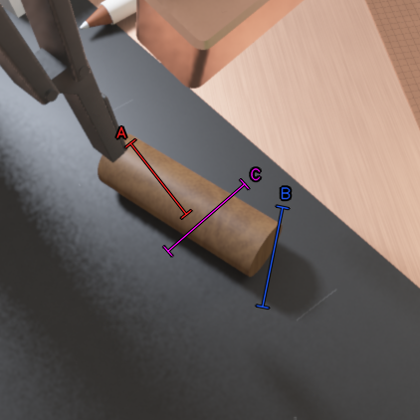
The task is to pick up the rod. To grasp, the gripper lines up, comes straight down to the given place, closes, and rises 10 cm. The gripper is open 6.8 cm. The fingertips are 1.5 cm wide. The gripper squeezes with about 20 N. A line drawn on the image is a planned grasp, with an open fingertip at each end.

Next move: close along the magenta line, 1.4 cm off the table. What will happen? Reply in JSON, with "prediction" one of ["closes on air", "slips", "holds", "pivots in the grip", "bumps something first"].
{"prediction": "holds"}
